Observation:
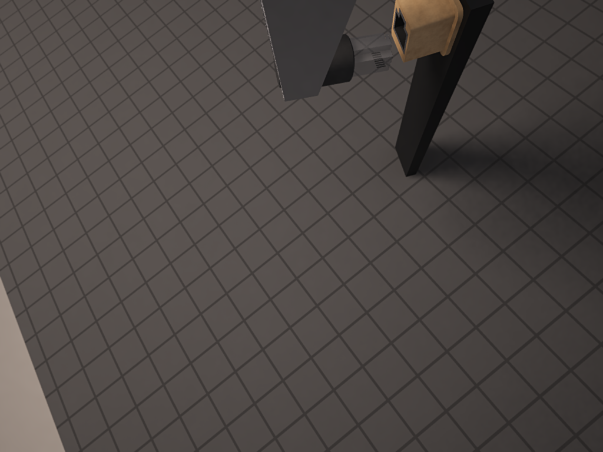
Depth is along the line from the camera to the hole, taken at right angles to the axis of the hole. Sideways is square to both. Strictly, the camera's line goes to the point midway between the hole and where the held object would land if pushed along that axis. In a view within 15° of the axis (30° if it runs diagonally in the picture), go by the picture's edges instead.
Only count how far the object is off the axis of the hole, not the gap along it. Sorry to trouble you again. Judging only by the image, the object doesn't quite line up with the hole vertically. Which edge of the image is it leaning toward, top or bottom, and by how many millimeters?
Bottom, 5.2 mm
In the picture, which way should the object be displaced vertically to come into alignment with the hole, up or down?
Up
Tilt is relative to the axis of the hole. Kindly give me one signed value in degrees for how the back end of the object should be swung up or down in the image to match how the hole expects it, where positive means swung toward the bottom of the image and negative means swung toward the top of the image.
+7°
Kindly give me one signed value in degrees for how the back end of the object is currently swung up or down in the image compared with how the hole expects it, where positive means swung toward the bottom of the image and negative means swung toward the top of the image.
-7°
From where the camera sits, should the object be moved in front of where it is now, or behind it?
behind
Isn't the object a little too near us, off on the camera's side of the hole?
Yes
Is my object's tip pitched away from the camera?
Yes.
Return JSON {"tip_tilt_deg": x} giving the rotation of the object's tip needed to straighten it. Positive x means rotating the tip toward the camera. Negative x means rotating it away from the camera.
{"tip_tilt_deg": 7}
